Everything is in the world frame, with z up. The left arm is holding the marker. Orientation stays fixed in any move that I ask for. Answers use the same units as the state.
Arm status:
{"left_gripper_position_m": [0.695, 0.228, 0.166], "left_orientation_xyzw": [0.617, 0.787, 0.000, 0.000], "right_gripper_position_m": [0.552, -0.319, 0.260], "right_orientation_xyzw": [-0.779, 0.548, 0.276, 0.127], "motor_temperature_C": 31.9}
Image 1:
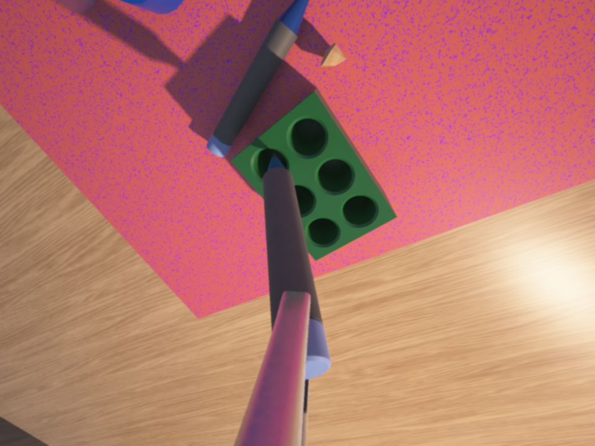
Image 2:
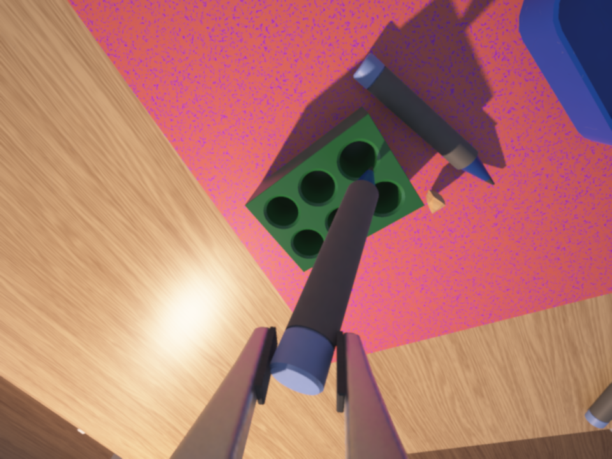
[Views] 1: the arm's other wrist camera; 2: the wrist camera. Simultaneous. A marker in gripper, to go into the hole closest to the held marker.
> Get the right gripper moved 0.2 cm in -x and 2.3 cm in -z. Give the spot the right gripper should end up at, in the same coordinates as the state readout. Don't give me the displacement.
[0.550, -0.319, 0.237]
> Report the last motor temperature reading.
31.9 C
